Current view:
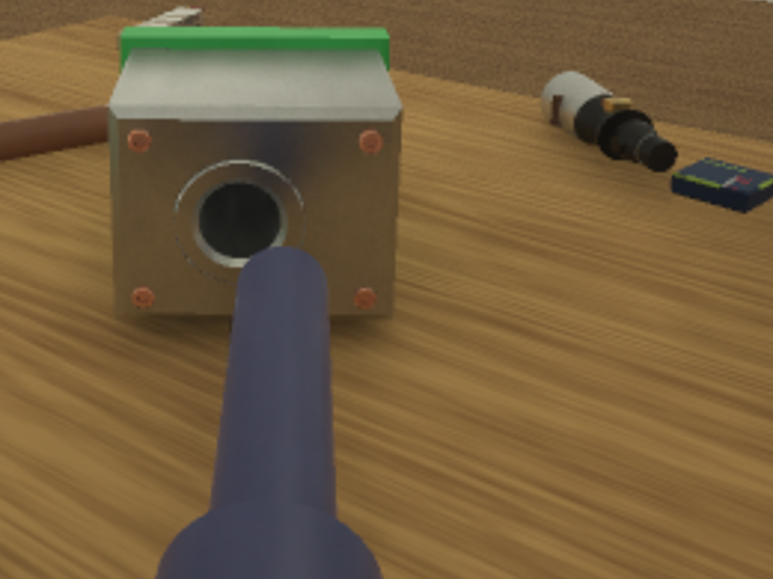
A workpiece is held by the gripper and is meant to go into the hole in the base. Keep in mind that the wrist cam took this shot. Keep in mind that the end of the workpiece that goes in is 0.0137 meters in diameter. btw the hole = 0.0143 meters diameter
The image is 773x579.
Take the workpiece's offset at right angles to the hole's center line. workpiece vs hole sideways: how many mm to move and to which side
6.9 mm, left
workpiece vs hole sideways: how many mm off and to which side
6.9 mm, right
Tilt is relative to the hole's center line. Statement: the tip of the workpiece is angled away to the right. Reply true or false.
true
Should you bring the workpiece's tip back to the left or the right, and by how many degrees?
The left, 3°
